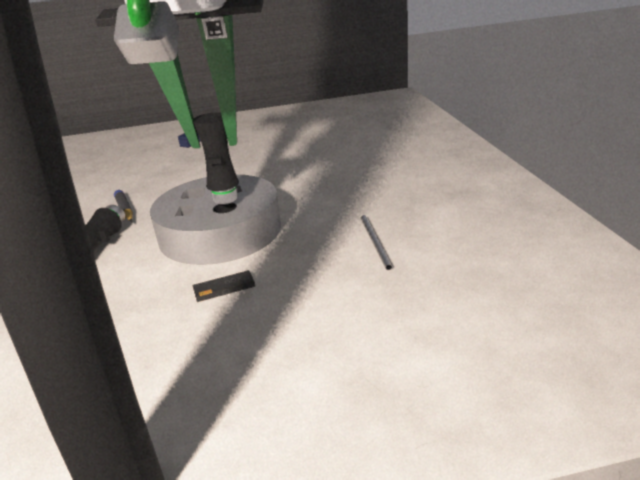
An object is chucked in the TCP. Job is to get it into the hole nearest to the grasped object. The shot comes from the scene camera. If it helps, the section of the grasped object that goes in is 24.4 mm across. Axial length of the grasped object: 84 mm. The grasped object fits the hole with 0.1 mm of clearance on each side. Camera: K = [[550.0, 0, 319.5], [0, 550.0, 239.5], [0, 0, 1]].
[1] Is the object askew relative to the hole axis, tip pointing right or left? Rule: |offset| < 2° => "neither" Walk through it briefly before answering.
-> Tip at x=225, y=198
50 mm back along its center line: x=216, y=151
If it were straight, that would be at x=216, y=151
The difference has a component of 0.0 px right
At about 1.06 px/mm, that's 0.0 / 1.06 = 0.0 mm
Its tail end leans asin(0.0 / 50) = 0° that way
Final answer: neither
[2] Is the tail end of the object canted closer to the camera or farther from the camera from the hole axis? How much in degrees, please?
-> 0°
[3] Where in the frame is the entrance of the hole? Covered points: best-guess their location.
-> x=224, y=207
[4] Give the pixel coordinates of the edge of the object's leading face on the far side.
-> x=224, y=194
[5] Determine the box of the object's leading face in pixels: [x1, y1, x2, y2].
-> [214, 193, 237, 204]
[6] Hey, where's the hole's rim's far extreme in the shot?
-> x=223, y=202
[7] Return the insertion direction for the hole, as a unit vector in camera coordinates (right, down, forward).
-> [0.09, 0.86, 0.50]
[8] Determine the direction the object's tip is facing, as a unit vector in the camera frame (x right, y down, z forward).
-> [0.09, 0.86, 0.50]
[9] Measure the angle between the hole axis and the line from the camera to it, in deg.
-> 65
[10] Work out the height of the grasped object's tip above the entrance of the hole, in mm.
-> 7.5
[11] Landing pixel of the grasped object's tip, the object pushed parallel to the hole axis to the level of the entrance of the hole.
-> x=226, y=205
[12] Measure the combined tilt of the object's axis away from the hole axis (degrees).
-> 0
